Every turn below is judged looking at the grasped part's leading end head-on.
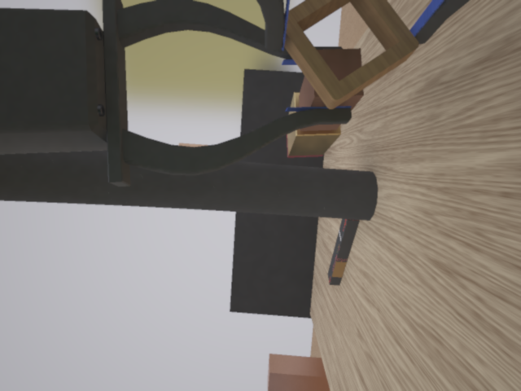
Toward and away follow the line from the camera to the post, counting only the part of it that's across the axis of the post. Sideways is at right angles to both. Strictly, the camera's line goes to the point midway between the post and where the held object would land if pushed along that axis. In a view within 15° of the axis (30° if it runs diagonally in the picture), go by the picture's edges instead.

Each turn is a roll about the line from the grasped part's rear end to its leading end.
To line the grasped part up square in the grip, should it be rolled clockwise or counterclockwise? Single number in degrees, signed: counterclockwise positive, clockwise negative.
31.8
